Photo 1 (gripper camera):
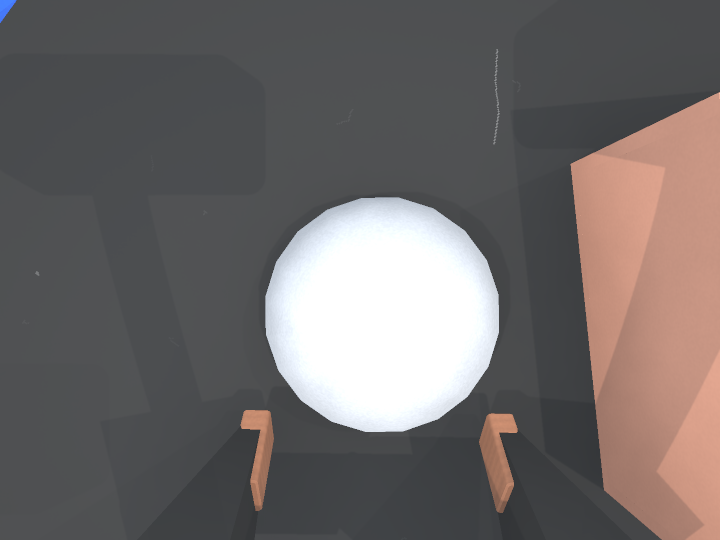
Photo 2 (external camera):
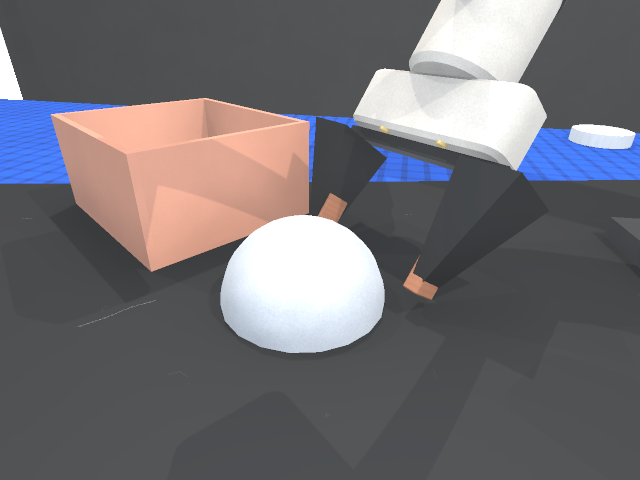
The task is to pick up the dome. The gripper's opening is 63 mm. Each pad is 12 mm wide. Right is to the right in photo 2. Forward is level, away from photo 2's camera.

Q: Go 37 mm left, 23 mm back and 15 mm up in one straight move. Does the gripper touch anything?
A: Yes
